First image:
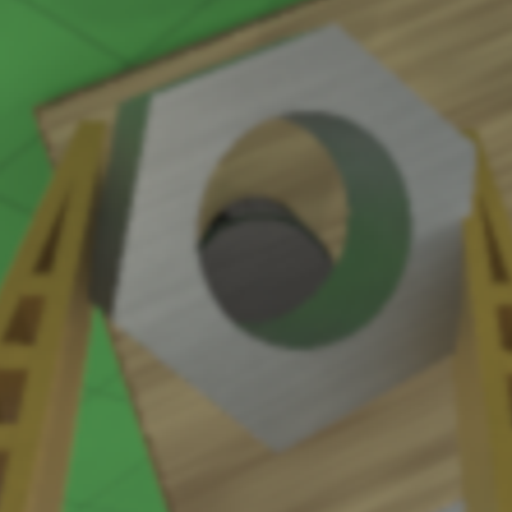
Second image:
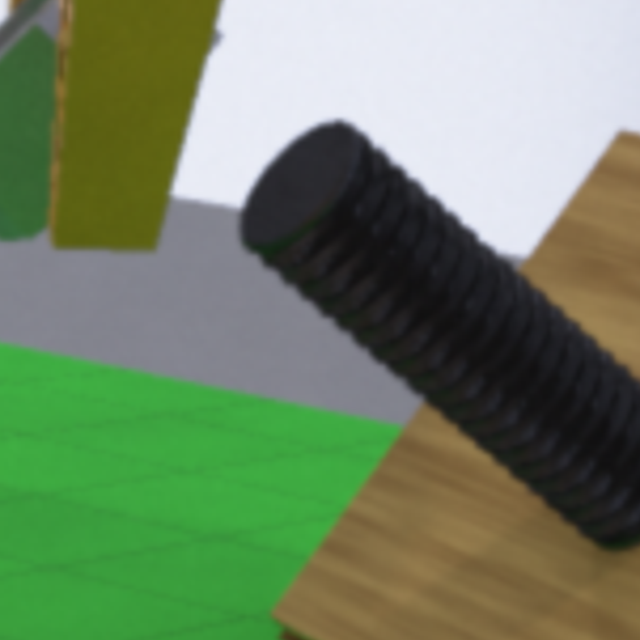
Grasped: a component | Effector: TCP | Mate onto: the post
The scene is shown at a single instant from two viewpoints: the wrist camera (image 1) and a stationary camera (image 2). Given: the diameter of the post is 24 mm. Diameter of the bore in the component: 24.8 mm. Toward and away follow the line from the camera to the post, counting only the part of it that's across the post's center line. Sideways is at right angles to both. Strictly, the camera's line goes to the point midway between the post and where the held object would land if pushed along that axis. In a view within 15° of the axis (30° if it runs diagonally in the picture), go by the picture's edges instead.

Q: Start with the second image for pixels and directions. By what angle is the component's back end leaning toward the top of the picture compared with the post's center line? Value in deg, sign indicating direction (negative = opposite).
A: +4
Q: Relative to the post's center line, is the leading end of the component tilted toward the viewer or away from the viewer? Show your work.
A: If it were straight, the component would be seen about 67° from end-on
It's seen about 83° from end-on
Its back end leans 83 - 67 = 16° away from the viewer, so its leading end points toward the viewer
Final answer: toward
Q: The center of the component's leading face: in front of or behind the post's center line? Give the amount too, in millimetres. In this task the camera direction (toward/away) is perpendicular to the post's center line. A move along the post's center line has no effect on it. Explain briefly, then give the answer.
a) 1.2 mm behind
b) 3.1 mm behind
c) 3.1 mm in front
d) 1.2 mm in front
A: Leading end at [112, 140], post at [294, 182]
Gap along the axis ≈ 24.3 mm
Pushed straight on, it lands at [235, 245]
Its miss has a component of 3.7 px away from the viewer
Scale that way ≈ 3.06 px/mm
Offset = 3.7 / 3.06 = 1.2 mm
Final answer: a
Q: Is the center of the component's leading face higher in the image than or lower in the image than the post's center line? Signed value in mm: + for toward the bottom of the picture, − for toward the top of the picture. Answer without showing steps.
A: +12.2
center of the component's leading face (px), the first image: [254, 217]
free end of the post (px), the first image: [260, 299]
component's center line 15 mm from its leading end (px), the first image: [292, 224]
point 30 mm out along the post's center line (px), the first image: [263, 328]
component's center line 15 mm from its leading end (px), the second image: [32, 63]
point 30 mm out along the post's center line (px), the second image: [143, 49]
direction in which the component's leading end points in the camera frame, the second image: [0.68, 0.68, 0.28]
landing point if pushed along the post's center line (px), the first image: [252, 209]
